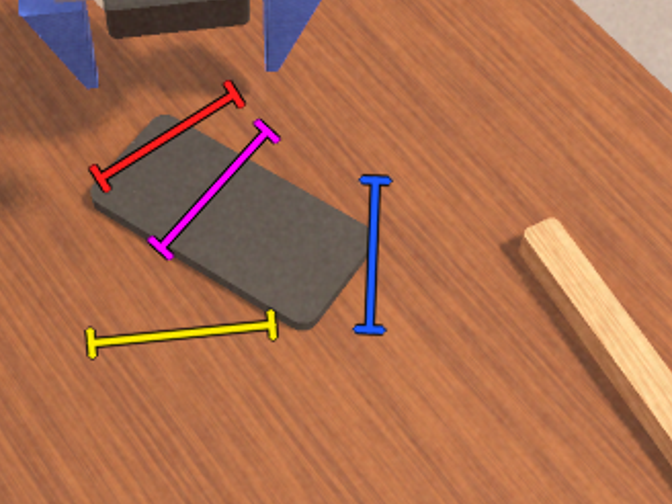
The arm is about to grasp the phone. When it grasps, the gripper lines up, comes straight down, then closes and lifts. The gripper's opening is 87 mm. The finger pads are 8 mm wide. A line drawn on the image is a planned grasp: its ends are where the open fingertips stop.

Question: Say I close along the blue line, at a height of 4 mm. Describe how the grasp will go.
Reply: It slips out as the fingers close.
